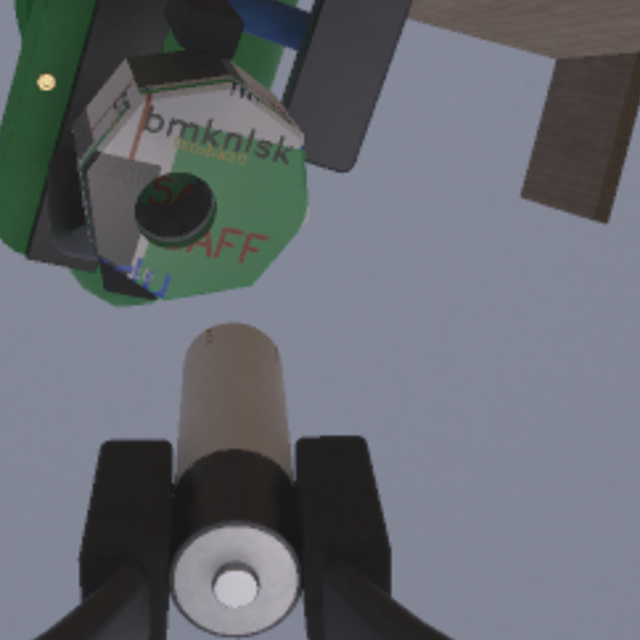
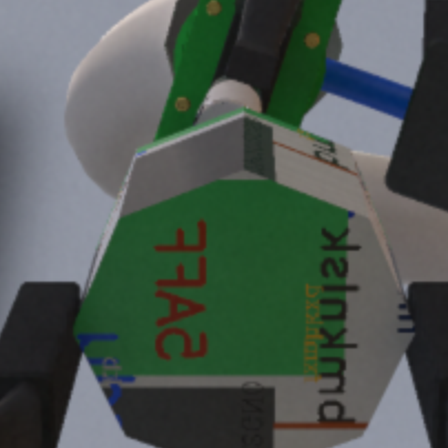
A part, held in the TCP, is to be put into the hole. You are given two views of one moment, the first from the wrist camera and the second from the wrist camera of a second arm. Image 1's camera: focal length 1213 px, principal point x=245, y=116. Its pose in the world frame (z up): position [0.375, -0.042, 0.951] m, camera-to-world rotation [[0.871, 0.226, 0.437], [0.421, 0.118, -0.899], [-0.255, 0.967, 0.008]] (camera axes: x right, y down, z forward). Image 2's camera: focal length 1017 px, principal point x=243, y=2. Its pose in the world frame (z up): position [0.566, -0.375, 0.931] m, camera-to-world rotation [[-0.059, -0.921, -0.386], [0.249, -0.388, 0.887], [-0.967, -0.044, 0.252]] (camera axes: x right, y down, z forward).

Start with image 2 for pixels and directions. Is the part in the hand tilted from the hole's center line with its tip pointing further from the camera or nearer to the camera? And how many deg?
11.4° nearer
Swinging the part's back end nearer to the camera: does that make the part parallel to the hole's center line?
yes
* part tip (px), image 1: x=232, y=367
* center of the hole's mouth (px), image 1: x=175, y=210
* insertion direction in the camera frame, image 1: [-0.20, -0.32, 0.93]
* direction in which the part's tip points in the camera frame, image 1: [-0.02, -0.24, 0.97]
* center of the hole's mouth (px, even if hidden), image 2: x=219, y=263
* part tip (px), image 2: x=225, y=132
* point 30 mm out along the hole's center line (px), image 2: x=223, y=184
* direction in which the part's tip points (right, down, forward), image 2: [-0.03, 0.04, -1.00]
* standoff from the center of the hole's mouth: 57 mm
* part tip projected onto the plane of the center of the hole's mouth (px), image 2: x=218, y=263
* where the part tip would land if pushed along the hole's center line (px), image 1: x=175, y=211
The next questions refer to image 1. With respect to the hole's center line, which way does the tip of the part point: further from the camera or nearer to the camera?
further
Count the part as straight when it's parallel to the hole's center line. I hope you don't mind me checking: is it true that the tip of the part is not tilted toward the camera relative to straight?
Yes
